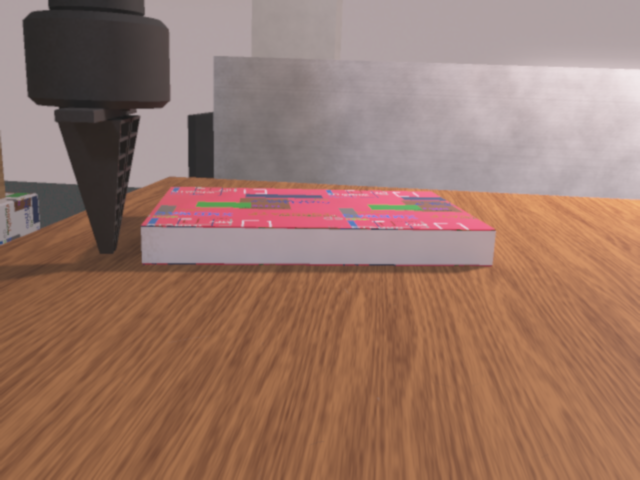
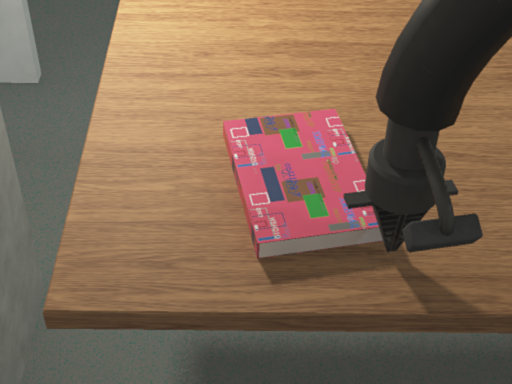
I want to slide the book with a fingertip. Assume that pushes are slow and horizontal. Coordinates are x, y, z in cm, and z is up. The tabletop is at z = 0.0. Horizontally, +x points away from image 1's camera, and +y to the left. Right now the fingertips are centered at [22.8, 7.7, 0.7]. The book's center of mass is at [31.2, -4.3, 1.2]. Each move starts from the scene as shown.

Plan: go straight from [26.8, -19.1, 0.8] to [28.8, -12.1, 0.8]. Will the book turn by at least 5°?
No

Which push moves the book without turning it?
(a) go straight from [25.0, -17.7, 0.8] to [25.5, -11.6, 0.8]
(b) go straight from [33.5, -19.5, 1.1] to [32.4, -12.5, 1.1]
(b)

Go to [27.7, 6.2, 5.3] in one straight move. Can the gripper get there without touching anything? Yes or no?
Yes

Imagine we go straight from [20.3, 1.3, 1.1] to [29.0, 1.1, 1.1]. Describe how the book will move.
It slides, and turns clockwise by about 20° (seen from above).

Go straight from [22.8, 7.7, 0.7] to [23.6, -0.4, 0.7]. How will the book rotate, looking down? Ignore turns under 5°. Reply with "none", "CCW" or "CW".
CCW

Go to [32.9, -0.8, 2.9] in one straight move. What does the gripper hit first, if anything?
The book

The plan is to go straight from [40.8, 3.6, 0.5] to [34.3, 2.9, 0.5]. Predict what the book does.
It slides, and turns counterclockwise by about 15° (seen from above).

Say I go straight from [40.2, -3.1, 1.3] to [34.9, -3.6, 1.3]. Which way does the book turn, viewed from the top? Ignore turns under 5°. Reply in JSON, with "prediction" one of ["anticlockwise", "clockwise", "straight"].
{"prediction": "straight"}

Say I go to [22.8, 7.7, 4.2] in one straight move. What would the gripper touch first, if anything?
Nothing

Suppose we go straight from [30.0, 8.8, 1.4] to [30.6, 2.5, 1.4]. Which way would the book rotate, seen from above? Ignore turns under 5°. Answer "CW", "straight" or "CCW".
straight
